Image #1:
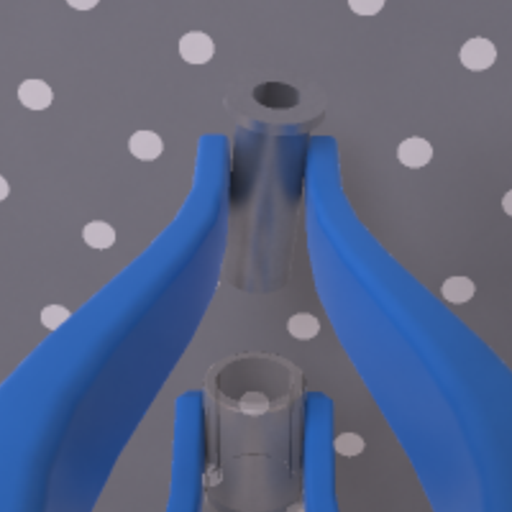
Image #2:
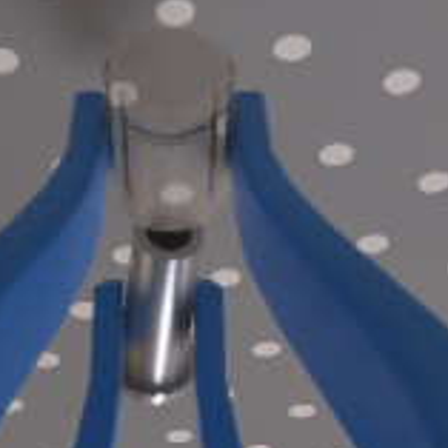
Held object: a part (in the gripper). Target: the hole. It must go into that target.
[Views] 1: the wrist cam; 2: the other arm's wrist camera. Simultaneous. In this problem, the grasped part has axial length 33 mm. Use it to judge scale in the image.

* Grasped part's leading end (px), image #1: (256, 270)
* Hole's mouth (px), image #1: (254, 379)
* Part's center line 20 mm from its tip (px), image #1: (268, 169)
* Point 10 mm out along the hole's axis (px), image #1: (255, 327)
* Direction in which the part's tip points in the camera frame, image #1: [-0.09, 0.83, 0.55]
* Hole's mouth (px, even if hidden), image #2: (169, 182)
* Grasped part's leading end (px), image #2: (168, 233)
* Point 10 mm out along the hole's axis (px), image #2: (169, 221)
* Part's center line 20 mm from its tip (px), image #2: (158, 316)
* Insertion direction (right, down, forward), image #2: [0.00, -0.62, -0.78]
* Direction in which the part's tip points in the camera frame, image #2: [0.09, -0.75, -0.66]
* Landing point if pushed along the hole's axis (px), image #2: (168, 162)
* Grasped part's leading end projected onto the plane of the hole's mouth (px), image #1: (255, 367)
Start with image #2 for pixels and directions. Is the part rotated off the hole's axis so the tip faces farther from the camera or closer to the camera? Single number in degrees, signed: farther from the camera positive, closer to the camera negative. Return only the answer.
10
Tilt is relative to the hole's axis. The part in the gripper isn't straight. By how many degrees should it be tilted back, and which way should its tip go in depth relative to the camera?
10°, tip toward the camera
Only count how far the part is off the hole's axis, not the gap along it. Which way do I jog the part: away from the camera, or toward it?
toward
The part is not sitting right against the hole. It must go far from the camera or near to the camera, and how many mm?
Near to the camera, by 3.5 mm.
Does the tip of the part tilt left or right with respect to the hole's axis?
Right
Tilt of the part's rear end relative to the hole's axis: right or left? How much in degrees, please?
5° left
